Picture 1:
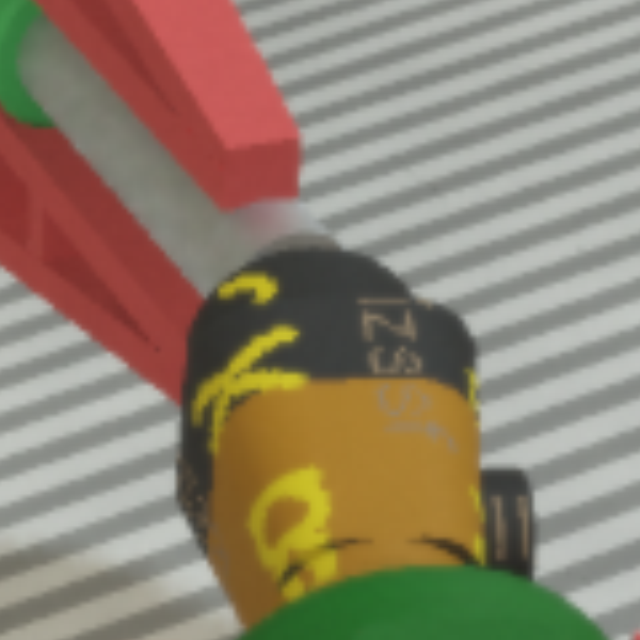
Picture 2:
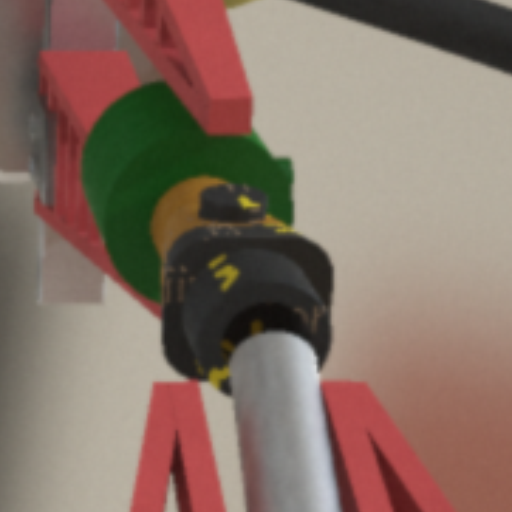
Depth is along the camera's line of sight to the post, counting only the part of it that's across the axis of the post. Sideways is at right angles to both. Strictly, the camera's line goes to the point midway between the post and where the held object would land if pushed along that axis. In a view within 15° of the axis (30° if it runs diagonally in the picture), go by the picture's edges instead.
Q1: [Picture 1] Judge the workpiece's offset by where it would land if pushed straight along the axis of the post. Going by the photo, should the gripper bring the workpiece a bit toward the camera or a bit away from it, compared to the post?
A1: A bit away from the camera, 1 mm.

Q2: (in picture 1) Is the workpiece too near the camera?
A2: Yes

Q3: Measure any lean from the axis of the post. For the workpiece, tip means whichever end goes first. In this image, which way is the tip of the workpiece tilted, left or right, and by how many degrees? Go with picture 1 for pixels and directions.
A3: Right, 16 degrees

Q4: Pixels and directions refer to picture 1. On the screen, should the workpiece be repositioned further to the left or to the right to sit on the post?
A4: It should be repositioned further to the right.

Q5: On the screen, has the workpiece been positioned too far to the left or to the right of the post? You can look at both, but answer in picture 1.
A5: It has been positioned too far to the left.
